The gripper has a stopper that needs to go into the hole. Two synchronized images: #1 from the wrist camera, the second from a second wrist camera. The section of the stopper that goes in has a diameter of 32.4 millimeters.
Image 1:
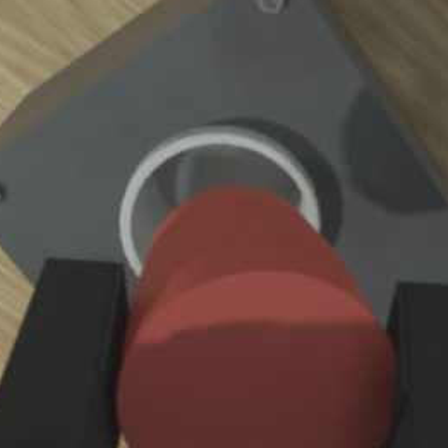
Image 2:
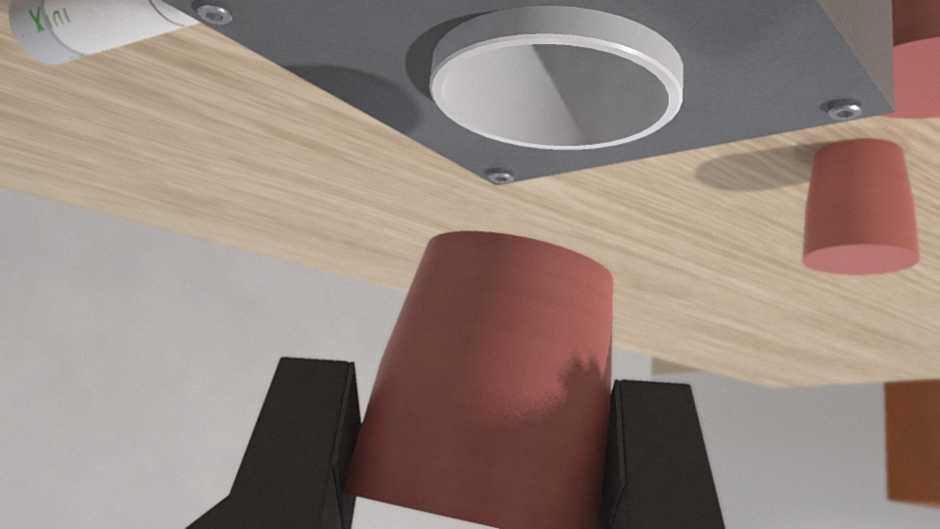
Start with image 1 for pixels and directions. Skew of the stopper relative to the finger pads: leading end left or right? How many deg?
8.1° left
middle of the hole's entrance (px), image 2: x=553, y=100
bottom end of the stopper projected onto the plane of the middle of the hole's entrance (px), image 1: x=237, y=207
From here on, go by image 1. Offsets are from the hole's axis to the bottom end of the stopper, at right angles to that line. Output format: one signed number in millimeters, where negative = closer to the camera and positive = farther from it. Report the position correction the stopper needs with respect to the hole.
4.5
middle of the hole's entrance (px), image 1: x=220, y=229
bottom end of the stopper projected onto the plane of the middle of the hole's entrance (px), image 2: x=531, y=112
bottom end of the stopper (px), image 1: x=233, y=265
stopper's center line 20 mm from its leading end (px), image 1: x=246, y=330
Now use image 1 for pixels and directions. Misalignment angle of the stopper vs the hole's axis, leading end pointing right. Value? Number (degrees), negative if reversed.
-6.5
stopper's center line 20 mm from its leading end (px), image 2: x=491, y=401
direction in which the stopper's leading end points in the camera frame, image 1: [-0.09, -0.34, 0.93]
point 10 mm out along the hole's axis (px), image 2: x=548, y=164
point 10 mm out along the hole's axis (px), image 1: x=217, y=252
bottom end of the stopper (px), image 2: x=519, y=264
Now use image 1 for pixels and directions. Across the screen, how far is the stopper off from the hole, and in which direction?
2.8 mm to the right
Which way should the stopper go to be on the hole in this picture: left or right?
left
